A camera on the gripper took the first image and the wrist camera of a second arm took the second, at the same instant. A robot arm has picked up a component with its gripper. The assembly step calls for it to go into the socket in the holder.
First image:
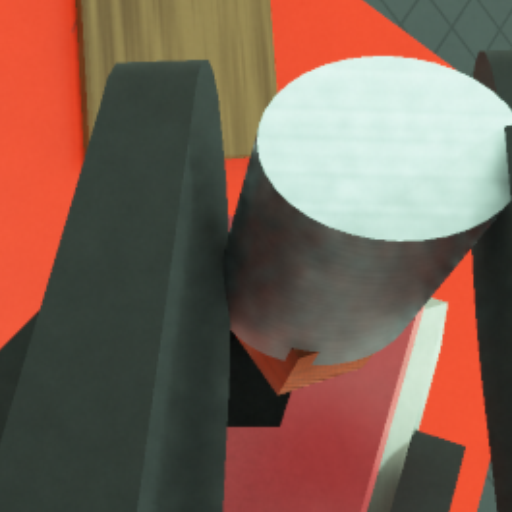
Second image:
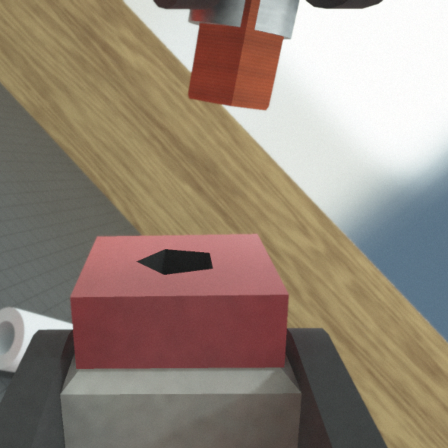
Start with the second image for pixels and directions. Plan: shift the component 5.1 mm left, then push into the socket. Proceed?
Not yet. Tilt the component's rear end 10 degrees left, pivoting on its tip. Roll it 19 degrees clockwise, as seen from its rear end. Then make that move, and slide it straight in.
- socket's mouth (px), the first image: (239, 369)
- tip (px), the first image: (299, 323)
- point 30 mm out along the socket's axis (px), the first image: (191, 207)
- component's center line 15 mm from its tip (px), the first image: (340, 247)
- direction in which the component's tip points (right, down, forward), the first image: [-0.12, 0.47, 0.88]
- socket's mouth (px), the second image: (177, 260)
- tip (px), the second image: (226, 103)
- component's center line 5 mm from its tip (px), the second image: (236, 50)
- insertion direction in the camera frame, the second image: [0.03, 0.94, 0.35]
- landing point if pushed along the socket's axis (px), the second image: (223, 261)
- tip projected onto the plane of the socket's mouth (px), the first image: (310, 396)
